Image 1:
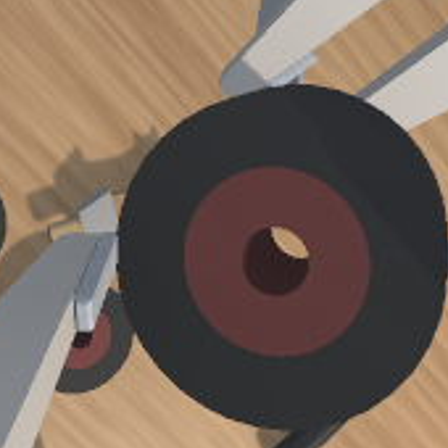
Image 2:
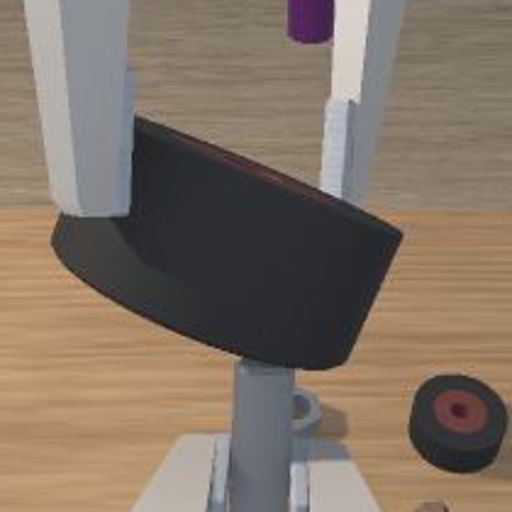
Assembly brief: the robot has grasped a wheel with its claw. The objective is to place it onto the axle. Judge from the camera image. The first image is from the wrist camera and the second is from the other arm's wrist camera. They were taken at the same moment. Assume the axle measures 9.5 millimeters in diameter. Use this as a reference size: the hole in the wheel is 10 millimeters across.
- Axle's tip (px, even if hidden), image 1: (273, 154)
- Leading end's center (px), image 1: (300, 228)
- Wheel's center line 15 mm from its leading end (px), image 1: (283, 250)
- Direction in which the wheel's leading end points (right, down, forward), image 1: [0.20, -0.02, 0.98]
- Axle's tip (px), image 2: (264, 361)
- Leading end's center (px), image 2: (201, 296)
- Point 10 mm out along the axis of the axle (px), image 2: (267, 297)
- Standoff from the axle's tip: 9.4 mm
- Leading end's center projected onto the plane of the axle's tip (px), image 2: (199, 355)
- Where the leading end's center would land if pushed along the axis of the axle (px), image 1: (299, 201)

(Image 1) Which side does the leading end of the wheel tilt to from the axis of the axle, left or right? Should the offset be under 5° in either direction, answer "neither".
Right

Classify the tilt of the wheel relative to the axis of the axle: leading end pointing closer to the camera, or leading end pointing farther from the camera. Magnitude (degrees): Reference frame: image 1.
17.7° farther

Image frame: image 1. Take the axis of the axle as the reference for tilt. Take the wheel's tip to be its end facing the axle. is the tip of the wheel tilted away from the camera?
yes

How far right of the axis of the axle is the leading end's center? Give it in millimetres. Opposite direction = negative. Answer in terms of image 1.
4.9

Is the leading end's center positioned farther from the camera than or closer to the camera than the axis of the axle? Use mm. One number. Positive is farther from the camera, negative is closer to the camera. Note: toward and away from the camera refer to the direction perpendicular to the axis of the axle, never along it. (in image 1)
9.2

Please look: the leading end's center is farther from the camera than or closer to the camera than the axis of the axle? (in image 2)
Farther

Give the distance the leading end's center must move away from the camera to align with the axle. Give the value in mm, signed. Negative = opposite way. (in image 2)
-2.0

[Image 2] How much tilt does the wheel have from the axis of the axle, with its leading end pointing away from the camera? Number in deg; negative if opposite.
2.7

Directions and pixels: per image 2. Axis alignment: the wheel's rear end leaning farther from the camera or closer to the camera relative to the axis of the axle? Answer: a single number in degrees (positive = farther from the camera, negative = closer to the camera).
-2.7
